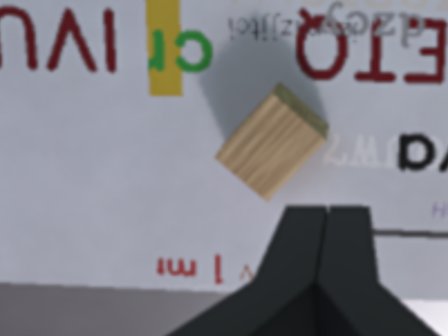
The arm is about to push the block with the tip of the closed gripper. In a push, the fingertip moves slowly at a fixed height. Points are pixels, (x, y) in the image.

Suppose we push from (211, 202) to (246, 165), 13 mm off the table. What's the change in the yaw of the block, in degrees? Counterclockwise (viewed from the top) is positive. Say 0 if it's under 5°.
0
